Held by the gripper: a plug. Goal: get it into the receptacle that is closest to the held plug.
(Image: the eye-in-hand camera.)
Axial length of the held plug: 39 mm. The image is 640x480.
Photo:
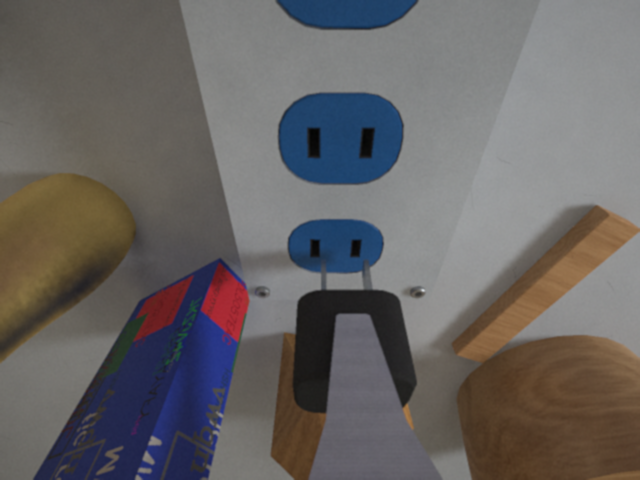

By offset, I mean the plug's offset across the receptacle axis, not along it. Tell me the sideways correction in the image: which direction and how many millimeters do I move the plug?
Left, 2.4 mm

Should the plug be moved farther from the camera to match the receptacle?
No

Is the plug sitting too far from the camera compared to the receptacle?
Yes
